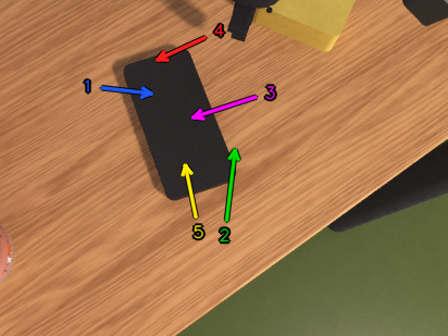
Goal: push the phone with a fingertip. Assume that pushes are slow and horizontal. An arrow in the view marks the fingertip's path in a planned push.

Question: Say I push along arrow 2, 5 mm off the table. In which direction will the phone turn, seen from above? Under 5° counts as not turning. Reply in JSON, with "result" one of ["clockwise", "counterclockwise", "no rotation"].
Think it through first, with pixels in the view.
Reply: The push goes from (226, 220) to (234, 150).
In the view, it goes mostly up.
The center of mass is at (178, 122).
The push's line passes right of the center of mass.
Pushing up, right of the center of mass, turns it counterclockwise.
Answer: {"result": "counterclockwise"}
